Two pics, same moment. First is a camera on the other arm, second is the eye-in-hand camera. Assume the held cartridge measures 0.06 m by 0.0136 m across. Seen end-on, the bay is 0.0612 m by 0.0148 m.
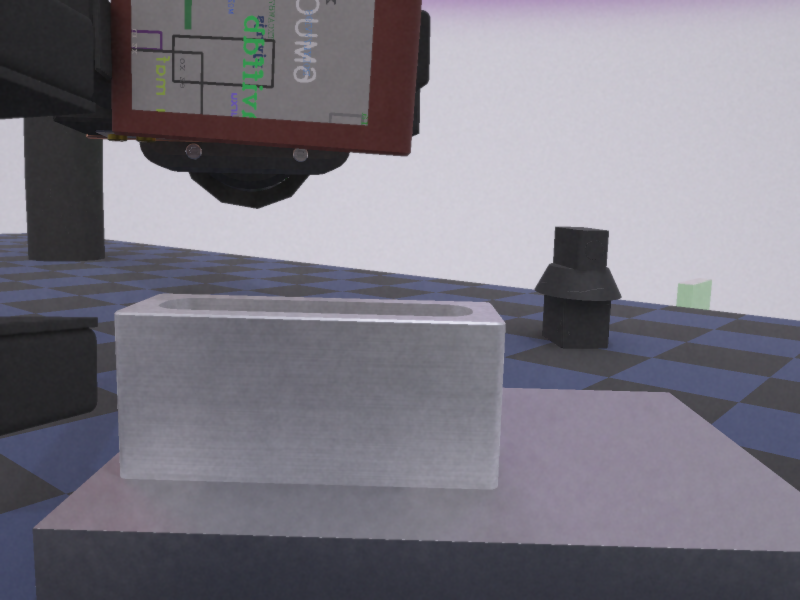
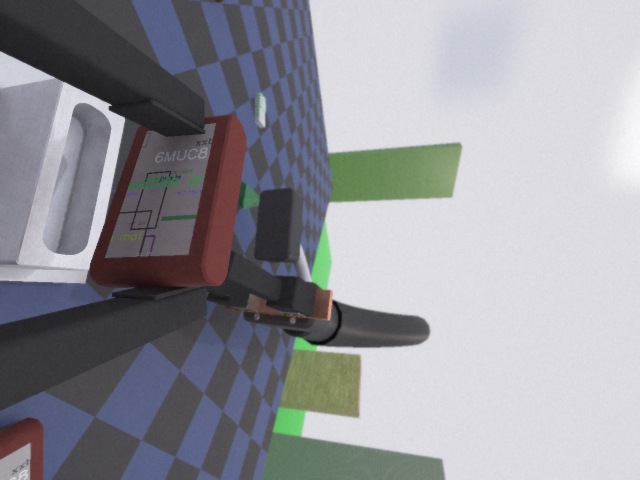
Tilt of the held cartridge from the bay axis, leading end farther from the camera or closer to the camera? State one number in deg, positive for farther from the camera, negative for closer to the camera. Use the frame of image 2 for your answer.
-4
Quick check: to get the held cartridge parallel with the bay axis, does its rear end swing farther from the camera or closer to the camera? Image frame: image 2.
closer
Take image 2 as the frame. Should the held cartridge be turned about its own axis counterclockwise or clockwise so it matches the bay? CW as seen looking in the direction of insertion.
counterclockwise
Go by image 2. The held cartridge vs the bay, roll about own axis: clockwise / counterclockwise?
clockwise
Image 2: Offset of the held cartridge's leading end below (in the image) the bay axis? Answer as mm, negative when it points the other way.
9.2
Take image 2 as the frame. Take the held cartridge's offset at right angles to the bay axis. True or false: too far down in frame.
True
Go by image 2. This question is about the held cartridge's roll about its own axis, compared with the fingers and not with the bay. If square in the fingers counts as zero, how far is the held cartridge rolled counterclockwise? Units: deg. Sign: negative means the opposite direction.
-23
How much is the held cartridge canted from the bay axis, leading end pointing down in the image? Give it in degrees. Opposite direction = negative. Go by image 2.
1
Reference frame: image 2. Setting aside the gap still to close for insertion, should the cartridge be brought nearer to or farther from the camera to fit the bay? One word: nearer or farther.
farther
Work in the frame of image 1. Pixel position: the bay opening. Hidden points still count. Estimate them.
(317, 306)
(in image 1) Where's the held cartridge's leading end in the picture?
(259, 145)
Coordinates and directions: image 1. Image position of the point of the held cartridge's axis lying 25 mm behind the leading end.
(263, 10)
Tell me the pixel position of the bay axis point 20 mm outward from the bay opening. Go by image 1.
(318, 204)
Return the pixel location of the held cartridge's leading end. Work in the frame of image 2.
(131, 200)
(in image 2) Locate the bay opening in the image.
(80, 177)
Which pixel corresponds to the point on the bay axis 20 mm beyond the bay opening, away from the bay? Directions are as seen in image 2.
(122, 174)
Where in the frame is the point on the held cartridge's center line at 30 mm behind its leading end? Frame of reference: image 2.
(212, 193)
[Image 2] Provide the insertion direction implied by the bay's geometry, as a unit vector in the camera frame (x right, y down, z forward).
[-0.98, 0.01, 0.21]
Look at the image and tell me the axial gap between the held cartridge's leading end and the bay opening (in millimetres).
31.1 mm
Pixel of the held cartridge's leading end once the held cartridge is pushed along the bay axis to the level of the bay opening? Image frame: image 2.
(62, 203)
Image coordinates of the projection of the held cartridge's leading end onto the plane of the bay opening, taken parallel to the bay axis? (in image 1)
(260, 302)
